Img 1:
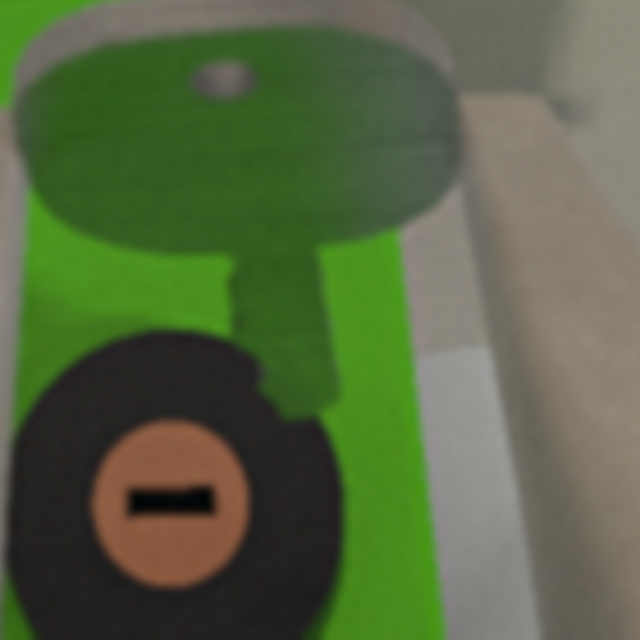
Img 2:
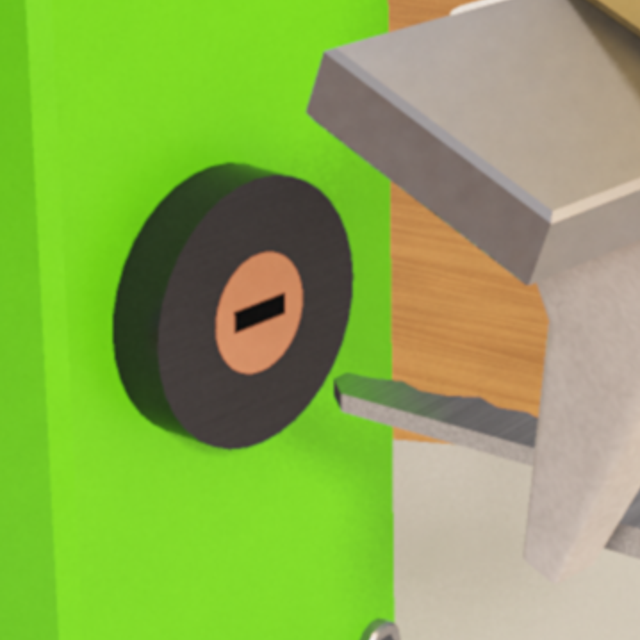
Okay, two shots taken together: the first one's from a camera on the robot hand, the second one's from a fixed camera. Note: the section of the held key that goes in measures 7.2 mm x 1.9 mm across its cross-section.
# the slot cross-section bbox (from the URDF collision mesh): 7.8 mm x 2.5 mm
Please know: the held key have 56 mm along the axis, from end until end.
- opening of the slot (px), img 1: (170, 501)
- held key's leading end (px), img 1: (296, 406)
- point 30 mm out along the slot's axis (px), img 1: (146, 354)
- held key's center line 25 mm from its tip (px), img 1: (265, 257)
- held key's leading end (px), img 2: (340, 384)
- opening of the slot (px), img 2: (259, 312)
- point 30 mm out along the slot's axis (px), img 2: (477, 379)
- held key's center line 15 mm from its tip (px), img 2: (464, 419)
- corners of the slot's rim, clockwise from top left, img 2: (233, 312), (284, 292), (285, 313), (234, 333)
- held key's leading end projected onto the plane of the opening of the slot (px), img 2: (185, 334)
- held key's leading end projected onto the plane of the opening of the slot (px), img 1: (300, 508)

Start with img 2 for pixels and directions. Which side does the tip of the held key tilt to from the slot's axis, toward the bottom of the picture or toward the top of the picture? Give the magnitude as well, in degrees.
down, 2°

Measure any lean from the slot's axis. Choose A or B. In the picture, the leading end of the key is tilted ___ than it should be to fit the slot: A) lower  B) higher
A

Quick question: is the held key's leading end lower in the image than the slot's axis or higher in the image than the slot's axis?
lower

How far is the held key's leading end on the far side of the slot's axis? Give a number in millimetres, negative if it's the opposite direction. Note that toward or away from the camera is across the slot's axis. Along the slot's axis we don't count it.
-10.1

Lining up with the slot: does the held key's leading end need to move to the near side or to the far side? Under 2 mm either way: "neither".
far side

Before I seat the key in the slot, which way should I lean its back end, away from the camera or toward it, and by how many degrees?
Toward the camera, by 4 degrees.

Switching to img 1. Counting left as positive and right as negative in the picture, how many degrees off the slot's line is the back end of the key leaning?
4°

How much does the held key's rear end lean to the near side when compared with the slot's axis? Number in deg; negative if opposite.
-1
